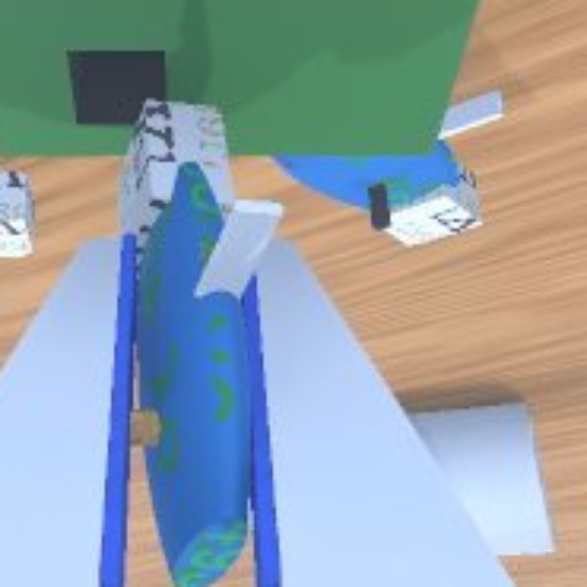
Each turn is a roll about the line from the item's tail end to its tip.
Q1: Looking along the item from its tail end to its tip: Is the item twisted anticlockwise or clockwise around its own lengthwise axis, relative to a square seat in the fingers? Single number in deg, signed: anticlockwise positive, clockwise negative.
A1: -15
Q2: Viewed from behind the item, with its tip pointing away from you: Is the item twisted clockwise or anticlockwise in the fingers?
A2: clockwise
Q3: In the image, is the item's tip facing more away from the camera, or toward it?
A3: away
